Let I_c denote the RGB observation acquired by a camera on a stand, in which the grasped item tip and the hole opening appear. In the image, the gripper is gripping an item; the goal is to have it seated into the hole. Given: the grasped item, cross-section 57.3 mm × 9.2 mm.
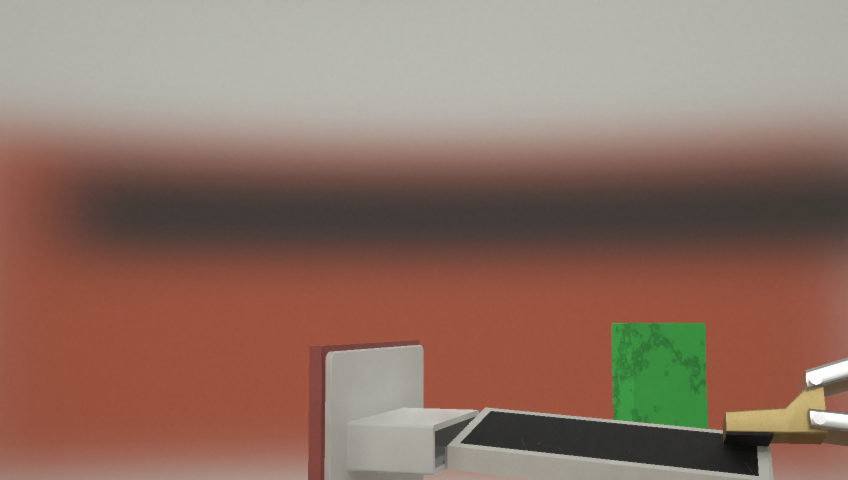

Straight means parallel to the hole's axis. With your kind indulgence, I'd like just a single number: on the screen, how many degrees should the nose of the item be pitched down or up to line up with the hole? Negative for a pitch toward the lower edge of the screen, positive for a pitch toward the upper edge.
-4°

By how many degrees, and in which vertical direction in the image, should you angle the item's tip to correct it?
4° down

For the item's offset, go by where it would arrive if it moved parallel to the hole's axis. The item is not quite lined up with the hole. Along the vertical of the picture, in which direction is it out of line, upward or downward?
Upward

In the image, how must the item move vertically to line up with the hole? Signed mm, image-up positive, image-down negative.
-1.7 mm

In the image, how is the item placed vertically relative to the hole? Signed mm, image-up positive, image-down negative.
+1.7 mm

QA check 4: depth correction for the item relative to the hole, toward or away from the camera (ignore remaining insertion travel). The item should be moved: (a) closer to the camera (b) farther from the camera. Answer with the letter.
a
